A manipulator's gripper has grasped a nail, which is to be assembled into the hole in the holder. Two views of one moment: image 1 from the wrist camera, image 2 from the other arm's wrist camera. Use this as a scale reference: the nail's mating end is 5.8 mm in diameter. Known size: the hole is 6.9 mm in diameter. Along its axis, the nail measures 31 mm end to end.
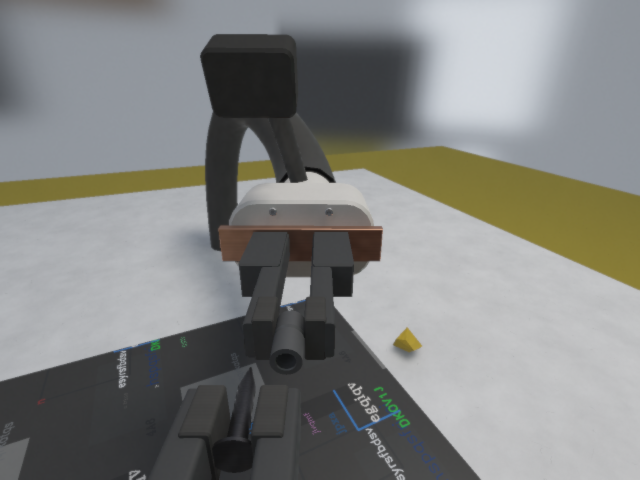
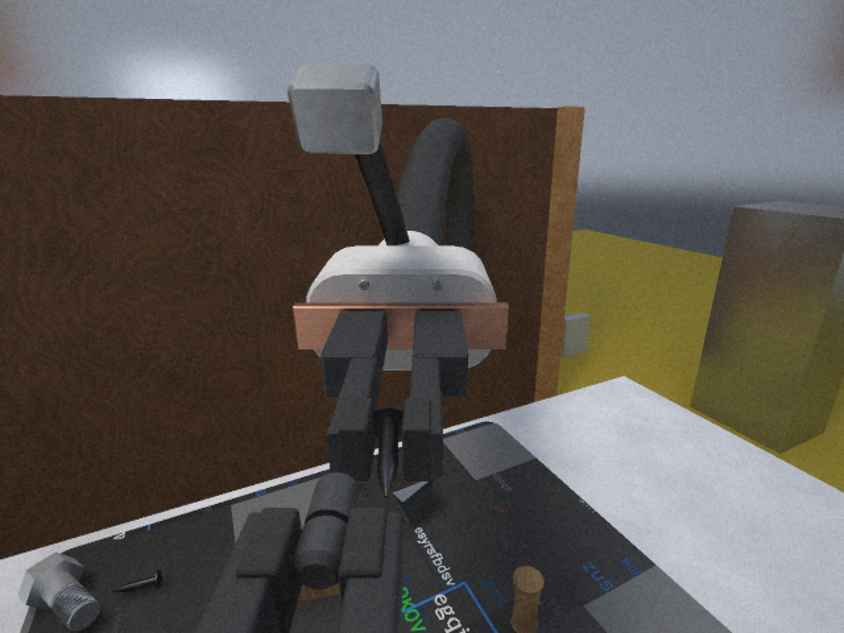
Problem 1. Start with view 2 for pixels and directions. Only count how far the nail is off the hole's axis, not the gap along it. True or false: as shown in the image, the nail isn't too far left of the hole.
True

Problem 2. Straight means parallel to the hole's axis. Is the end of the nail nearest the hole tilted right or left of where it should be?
right
